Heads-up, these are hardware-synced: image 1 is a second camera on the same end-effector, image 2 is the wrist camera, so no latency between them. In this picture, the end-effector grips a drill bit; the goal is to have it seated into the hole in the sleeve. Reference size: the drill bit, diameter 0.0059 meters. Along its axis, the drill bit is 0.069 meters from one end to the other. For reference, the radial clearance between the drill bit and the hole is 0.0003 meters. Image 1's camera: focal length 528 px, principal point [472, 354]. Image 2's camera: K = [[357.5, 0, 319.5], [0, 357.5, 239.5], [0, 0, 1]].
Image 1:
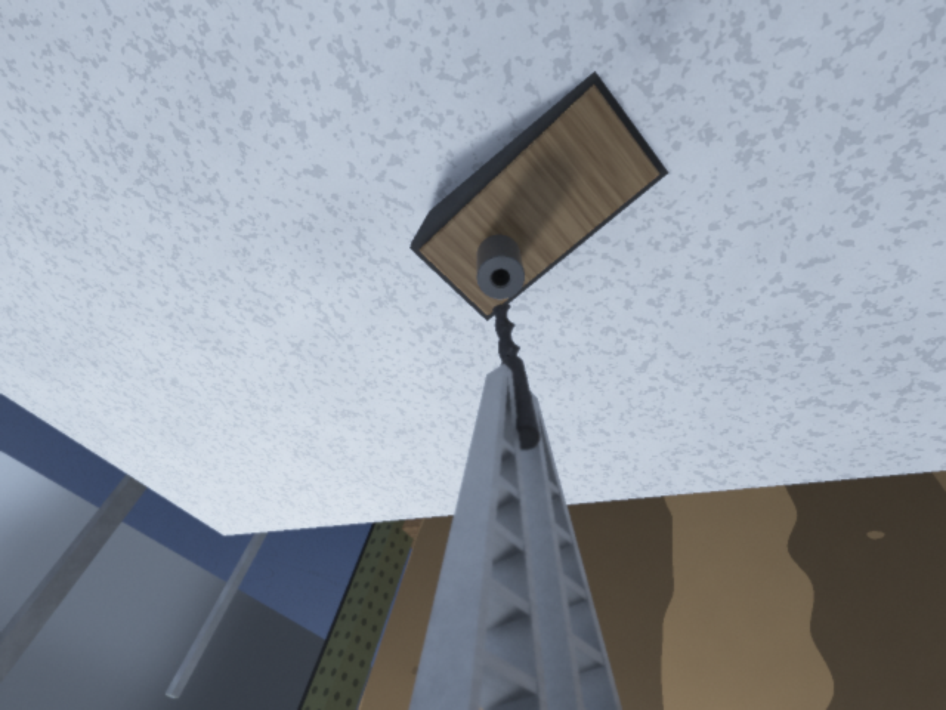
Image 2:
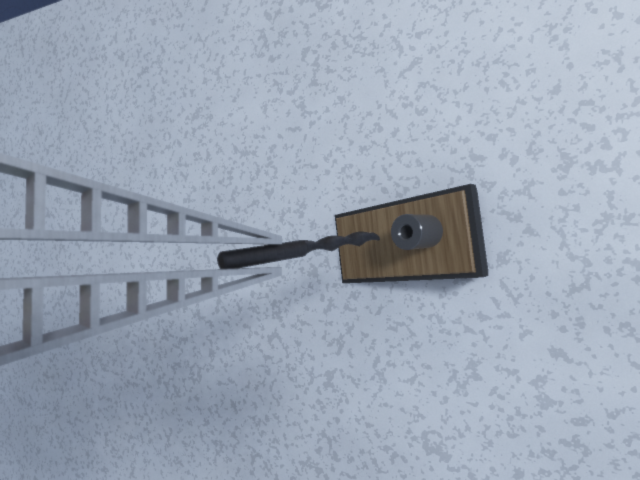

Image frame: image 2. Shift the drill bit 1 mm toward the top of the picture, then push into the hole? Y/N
No. Swing the drill bit's back end 4° toward the top of the picture and 5° toward the viewer, pivoting on its leading end. Then make that move, and push it straight in.

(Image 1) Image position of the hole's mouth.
[500, 278]

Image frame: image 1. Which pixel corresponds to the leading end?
[501, 307]

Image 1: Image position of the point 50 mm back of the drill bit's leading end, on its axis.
[516, 389]

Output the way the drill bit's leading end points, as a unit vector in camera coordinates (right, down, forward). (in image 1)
[-0.02, -0.45, 0.89]

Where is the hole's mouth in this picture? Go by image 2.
[405, 232]

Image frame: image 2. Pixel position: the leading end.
[374, 236]

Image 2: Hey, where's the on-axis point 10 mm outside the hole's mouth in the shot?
[393, 232]

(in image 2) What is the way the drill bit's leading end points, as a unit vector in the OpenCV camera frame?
[0.76, -0.11, 0.64]

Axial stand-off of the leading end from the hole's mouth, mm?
24 mm

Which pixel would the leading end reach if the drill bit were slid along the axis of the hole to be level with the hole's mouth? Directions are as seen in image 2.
[405, 234]

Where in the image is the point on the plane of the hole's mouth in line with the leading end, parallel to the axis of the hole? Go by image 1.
[498, 275]

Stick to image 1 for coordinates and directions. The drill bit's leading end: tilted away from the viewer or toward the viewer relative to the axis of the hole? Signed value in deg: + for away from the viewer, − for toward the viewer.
6

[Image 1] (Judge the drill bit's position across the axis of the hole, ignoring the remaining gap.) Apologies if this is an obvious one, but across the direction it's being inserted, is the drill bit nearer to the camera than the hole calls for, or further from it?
nearer

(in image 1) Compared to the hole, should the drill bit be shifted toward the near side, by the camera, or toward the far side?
Toward the far side, 1 mm.
